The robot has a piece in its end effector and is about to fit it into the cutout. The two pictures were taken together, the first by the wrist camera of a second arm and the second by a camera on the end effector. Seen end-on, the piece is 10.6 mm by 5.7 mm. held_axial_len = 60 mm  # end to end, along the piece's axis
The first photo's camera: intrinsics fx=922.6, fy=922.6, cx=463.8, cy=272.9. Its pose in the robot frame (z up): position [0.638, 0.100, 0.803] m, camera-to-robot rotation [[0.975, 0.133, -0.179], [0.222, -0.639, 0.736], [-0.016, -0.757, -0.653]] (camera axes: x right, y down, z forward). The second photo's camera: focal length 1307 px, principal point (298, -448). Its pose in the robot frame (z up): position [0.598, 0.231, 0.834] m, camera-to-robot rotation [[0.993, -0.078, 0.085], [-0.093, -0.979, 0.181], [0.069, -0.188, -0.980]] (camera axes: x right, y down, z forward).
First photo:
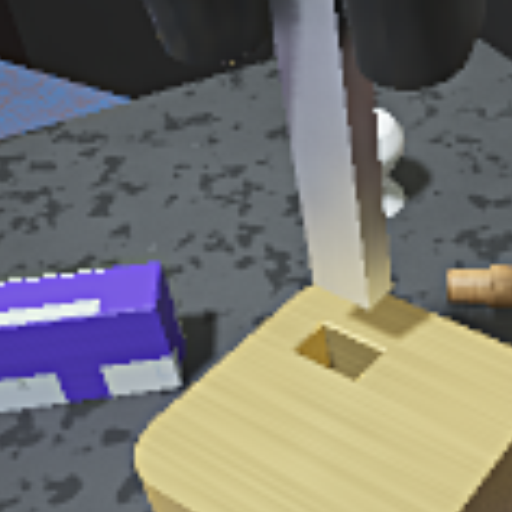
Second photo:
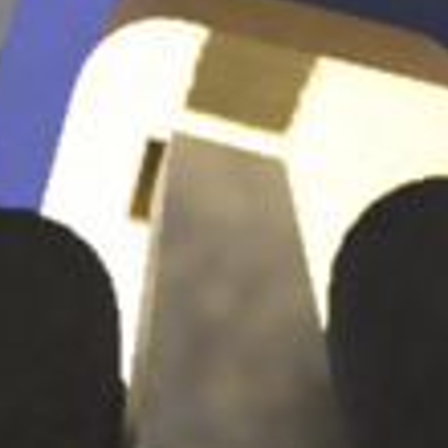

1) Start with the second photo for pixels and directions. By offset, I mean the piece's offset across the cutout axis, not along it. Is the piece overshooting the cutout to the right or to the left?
right

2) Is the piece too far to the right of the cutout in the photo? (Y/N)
Y

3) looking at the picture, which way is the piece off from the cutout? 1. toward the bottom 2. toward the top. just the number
2

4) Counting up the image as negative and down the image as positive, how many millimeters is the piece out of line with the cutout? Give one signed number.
-4 mm

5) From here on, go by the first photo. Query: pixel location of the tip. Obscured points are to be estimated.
(353, 289)

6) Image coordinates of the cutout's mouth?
(338, 349)

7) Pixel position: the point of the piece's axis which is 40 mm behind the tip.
(322, 47)

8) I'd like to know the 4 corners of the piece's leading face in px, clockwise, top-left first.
(319, 286), (338, 269), (387, 291), (368, 309)

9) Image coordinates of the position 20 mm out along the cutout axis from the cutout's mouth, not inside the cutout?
(323, 250)

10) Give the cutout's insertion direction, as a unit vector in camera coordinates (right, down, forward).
[0.02, 0.76, 0.65]

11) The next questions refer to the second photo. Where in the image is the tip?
(219, 174)

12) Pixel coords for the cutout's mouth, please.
(200, 192)

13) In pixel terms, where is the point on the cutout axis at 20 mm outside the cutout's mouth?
(199, 265)

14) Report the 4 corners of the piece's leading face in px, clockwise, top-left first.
(175, 133), (278, 161), (264, 215), (160, 186)

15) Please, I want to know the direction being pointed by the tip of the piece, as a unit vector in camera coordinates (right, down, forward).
[-0.07, 0.19, 0.98]

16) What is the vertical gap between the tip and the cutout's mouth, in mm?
10 mm

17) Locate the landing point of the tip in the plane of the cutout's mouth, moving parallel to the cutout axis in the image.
(218, 146)

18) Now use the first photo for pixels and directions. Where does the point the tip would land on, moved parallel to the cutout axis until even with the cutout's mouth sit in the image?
(359, 334)
